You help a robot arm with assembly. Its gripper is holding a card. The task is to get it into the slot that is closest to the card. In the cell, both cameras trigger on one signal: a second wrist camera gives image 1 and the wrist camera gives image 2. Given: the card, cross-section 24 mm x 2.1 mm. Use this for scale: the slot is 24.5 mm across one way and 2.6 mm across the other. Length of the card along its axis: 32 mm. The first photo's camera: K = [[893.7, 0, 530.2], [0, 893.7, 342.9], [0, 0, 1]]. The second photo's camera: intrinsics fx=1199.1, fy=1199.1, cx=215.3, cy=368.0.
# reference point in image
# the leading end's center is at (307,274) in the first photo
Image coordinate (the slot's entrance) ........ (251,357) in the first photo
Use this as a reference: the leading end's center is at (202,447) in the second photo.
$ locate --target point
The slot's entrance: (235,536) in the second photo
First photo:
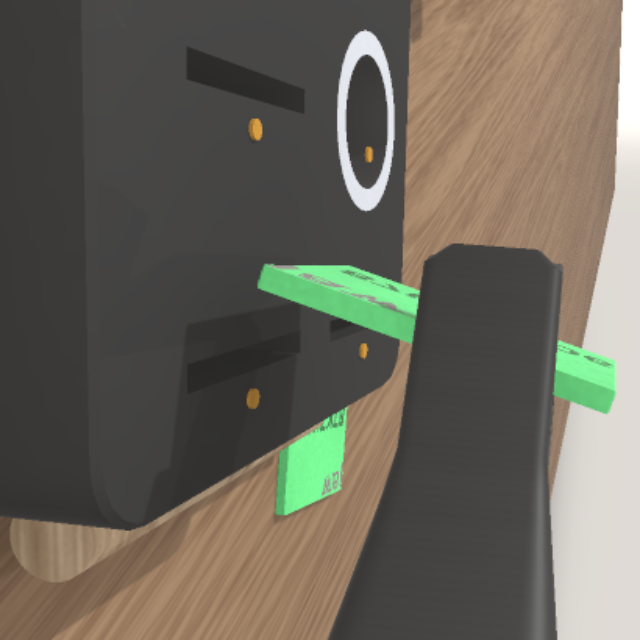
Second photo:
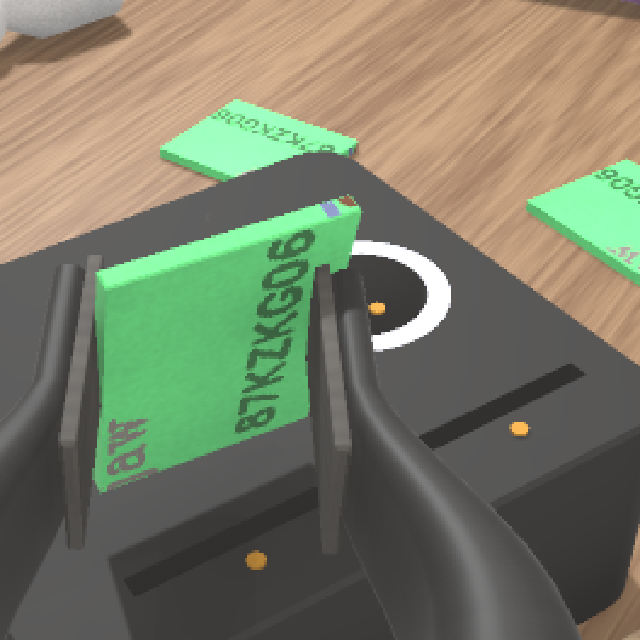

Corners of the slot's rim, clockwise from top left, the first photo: (187,364), (300,330), (300,353), (187,394)
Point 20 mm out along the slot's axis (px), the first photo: (447,373)
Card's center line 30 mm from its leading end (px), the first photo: (593,377)
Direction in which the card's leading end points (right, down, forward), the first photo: [-0.94, -0.34, 0.06]
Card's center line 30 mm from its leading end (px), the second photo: (231,255)
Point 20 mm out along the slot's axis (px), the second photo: (220,389)
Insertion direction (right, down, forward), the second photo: [0.08, 0.76, 0.65]
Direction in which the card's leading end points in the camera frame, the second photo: [-0.09, 0.59, 0.80]
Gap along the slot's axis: 5 mm
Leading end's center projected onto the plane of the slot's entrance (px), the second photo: (206,480)
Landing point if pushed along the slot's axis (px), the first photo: (258,271)

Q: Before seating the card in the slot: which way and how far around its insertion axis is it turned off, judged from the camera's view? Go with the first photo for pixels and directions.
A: clockwise 3°

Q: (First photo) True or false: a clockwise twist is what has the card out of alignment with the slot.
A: True

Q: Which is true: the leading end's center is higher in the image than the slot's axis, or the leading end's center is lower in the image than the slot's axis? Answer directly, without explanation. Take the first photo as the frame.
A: Higher

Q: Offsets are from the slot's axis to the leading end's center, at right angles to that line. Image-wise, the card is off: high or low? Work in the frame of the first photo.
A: High

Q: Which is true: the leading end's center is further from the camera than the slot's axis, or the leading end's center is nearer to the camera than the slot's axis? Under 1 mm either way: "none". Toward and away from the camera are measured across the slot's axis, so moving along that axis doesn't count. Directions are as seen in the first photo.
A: none

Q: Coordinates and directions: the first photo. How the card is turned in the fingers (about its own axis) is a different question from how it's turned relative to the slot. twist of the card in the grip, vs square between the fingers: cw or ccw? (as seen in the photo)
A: ccw

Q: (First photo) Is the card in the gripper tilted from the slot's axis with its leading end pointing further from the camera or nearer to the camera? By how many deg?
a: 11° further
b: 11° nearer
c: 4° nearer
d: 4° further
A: c

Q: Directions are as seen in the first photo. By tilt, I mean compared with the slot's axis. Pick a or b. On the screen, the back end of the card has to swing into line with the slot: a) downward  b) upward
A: b

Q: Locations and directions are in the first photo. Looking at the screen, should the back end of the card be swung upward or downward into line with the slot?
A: upward
